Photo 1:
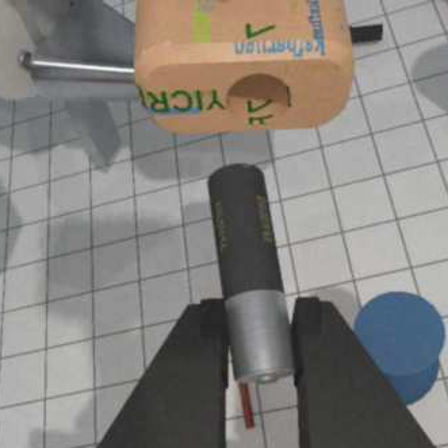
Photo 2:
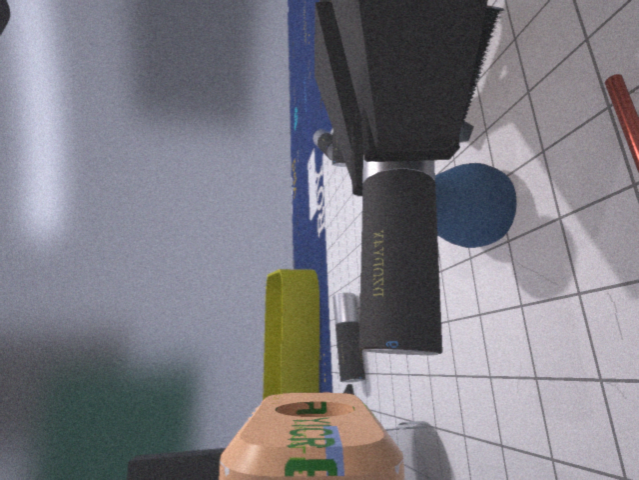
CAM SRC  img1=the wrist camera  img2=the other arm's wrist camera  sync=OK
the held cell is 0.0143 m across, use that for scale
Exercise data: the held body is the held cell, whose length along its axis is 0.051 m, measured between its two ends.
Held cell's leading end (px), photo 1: [235, 179]
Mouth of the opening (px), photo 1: [258, 100]
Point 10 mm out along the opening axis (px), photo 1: [261, 136]
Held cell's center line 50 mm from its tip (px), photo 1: [266, 377]
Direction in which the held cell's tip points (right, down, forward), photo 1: [-0.15, -0.95, 0.27]
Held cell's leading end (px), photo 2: [399, 352]
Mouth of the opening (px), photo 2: [315, 408]
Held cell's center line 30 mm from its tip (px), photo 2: [398, 195]
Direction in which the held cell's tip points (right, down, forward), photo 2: [-0.06, 0.94, -0.32]
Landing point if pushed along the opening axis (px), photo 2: [403, 414]
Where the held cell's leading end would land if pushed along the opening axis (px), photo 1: [233, 147]
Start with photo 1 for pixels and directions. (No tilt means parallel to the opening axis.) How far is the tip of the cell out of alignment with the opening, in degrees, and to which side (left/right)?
5 degrees, left
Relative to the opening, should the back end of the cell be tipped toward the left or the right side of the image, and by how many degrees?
Toward the left side, 5 degrees
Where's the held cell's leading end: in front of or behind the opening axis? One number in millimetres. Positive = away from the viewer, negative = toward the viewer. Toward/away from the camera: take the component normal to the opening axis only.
+14.6
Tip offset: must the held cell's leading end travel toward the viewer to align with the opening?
Yes
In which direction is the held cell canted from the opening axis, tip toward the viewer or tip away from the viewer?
Toward
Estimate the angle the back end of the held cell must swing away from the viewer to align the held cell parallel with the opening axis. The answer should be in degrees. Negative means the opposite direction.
-4
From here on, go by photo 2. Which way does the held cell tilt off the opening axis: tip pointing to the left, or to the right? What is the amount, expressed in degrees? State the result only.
Left, 3 degrees
